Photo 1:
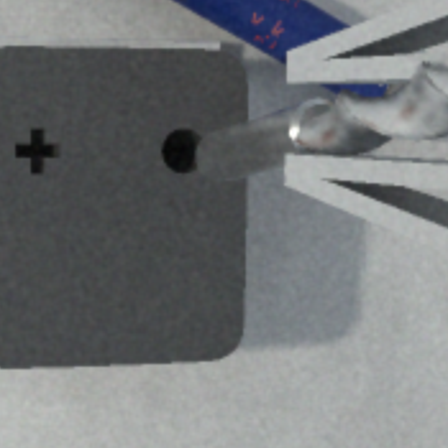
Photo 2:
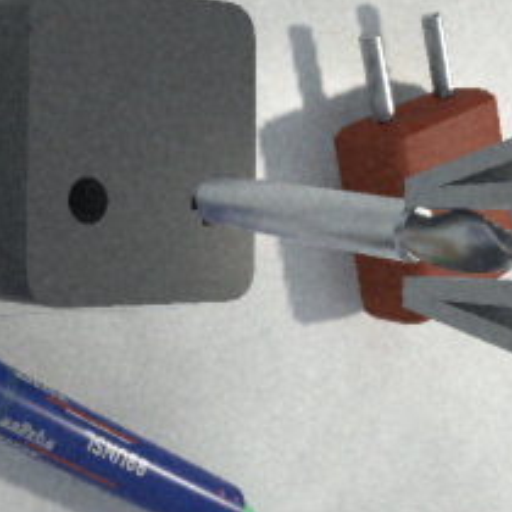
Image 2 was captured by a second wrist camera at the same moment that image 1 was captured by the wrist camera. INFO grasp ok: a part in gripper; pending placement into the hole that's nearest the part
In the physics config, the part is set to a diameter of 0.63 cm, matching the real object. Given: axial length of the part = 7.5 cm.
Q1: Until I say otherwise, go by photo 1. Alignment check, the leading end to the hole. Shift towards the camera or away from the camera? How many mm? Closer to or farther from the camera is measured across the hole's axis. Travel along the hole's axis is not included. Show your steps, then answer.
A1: Photo 1: leading end at [218, 157], hole at [183, 151]
Photo 2: leading end at [213, 198], hole at [88, 200]
Let g be the gap along the axis, d the offset away from photo 1's camera, and s the offset downward in photo 1
s ≈ 0.3 mm
In photo 1 it looks 4.4 mm out along the axis: 0.28 g + 0.96 d = 4.4
In photo 2 it looks 15.5 mm out along the axis: 0.54 g - 0.83 d + 0.14 s = 15.5
Solving: g = 24.6 mm, d = -2.6 mm
Answer: away, 2.6 mm

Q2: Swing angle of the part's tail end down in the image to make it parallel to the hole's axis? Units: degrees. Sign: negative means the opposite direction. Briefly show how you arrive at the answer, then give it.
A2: Leading end at [218, 157]
50 mm back along its center line: [396, 109]
If it were straight, that would be at [397, 179]
The difference has a component of 69.7 px up in the image
At about 11.73 px/mm, that's 69.7 / 11.73 = 5.9 mm
Its tail end leans asin(5.9 / 50) = 7° that way, so its leading end points down in the image
Answer: +7

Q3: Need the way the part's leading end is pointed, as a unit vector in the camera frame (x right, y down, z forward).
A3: [-0.14, 0.13, 0.98]

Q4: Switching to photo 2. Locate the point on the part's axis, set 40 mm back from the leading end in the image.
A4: [468, 241]

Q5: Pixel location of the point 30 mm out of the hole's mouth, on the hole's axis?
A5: [225, 196]

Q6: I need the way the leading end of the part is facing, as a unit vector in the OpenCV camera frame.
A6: [-0.58, -0.12, 0.81]

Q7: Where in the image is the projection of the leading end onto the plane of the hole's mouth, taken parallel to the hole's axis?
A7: [104, 201]

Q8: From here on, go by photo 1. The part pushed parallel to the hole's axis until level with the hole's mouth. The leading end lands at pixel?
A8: [166, 150]
